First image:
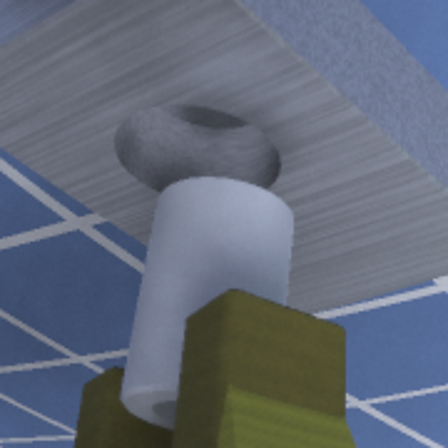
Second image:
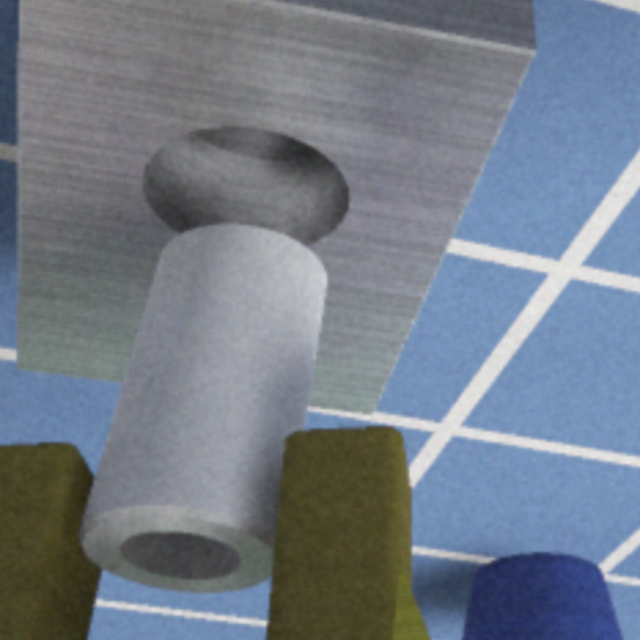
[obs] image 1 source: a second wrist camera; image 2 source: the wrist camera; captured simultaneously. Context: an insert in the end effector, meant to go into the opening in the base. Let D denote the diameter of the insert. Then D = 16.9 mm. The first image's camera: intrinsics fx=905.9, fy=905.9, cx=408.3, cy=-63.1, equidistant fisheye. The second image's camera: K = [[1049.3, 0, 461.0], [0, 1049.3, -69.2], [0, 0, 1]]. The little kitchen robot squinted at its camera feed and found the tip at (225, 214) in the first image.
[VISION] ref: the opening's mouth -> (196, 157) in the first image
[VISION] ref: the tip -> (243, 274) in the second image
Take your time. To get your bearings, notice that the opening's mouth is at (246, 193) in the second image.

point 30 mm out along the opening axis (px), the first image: (161, 382)
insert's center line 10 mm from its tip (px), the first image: (214, 286)
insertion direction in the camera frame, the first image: [-0.01, -0.65, 0.76]
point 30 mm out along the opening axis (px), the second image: (187, 502)
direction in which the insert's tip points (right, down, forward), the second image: [0.03, -0.63, 0.78]
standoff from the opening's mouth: 6 mm
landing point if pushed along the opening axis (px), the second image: (252, 224)
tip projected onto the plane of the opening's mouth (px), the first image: (231, 174)
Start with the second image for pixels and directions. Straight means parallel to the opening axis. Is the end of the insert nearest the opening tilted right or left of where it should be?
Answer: right
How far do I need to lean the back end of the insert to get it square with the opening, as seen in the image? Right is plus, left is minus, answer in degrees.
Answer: 2°
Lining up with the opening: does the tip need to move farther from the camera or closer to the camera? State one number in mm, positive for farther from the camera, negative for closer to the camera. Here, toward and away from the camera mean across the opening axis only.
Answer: -5
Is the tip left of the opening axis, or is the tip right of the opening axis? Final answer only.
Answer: right
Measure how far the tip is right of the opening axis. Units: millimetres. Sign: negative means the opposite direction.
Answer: 1
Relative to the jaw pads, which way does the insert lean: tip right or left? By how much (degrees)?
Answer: right, 4°
